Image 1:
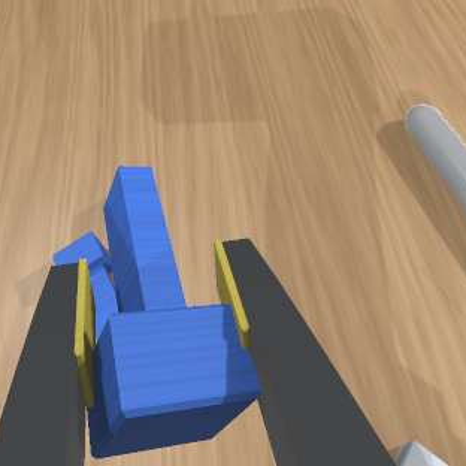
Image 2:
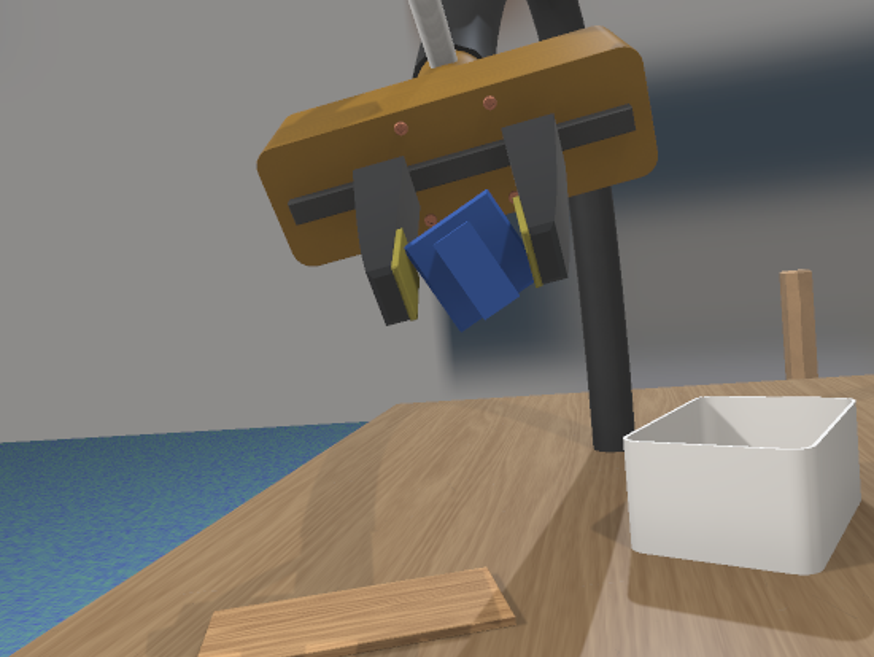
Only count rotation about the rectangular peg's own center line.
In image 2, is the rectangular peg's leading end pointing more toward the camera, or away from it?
Toward
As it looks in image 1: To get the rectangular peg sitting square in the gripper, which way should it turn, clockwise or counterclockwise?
Counterclockwise
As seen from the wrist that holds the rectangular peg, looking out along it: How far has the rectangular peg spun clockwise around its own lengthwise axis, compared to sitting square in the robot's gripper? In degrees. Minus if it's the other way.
19
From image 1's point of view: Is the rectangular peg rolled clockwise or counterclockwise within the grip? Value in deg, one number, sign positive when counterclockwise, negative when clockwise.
-19
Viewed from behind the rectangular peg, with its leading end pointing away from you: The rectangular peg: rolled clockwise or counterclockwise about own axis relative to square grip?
Clockwise
